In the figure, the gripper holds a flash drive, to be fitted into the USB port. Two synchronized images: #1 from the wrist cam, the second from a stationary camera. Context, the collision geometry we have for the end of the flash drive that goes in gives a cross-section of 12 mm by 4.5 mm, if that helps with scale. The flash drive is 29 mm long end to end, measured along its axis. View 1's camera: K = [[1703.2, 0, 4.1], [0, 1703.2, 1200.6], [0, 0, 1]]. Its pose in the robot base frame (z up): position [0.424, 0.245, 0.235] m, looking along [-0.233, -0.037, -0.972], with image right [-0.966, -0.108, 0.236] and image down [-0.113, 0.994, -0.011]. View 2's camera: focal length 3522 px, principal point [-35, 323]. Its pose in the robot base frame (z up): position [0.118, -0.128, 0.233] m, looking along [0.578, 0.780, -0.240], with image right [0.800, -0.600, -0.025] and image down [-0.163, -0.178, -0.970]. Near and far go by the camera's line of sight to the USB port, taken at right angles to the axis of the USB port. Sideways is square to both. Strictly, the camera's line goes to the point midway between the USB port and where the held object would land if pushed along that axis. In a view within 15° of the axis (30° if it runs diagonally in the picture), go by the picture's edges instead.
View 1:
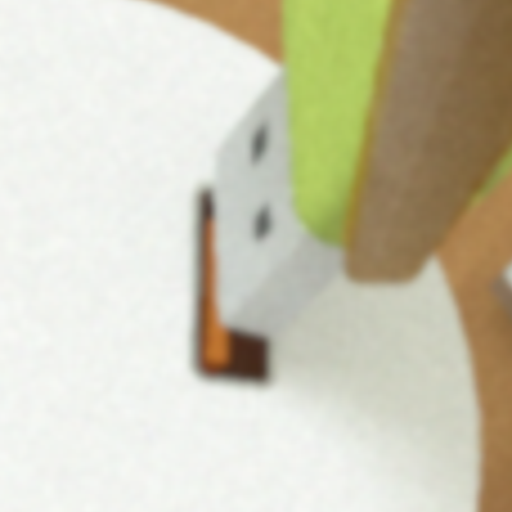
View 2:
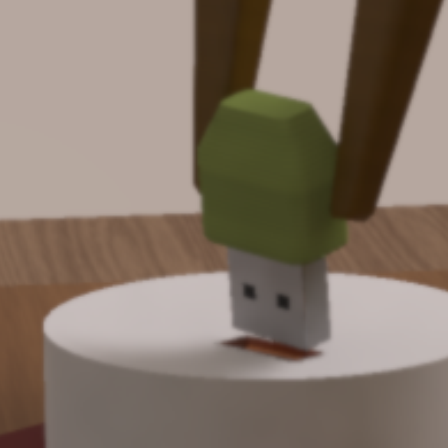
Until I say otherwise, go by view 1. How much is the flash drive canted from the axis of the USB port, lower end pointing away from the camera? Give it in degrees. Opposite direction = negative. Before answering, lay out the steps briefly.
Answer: Lower end at [243, 246]
10 mm back along its center line: [330, 148]
If it were straight, that would be at [305, 154]
The difference has a component of 24.0 px further from the camera
At about 14.97 px/mm, that's 24.0 / 14.97 = 1.6 mm
Its rear end leans asin(1.6 / 10) = 9° that way, so its lower end points nearer to the camera
Answer: -9
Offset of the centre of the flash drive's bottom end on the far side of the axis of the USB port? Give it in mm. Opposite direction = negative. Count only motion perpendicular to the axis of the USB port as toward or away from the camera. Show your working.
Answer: View 1: lower end at [243, 246], USB port at [235, 286]
View 2: lower end at [281, 333], USB port at [271, 348]
Let g be the gap along the axis, d the offset away from view 1's camera, and s the offset to the right in view 1
s ≈ -1.0 mm
In view 1 it looks 2.1 mm out along the axis: 0.58 g + 0.82 d + 0.01 s = 2.1
In view 2 it looks 1.7 mm out along the axis: 0.97 g - 0.24 d - 0.06 s = 1.7
Solving: g = 2.0 mm, d = 1.2 mm
Answer: 1.2
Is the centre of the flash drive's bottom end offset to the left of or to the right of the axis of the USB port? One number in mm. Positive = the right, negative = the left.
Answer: -1.0
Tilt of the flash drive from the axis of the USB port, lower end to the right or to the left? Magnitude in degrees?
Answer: 6° left
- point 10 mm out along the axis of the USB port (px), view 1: [294, 200]
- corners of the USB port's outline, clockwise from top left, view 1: [200, 187], [272, 199], [269, 385], [197, 375]
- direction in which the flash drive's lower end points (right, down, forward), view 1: [-0.40, 0.09, 0.91]
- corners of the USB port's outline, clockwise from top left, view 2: [217, 343], [247, 335], [325, 353], [295, 361]
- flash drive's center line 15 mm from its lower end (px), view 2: [274, 217]
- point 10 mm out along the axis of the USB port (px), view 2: [270, 266]
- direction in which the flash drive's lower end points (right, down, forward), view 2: [0.10, 0.91, 0.41]
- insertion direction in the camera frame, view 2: [0.02, 0.97, 0.24]
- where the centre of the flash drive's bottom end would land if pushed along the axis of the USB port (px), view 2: [281, 350]
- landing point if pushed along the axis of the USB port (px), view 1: [232, 263]
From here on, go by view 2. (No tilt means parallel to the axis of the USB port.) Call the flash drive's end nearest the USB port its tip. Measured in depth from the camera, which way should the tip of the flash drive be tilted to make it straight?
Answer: Toward the camera
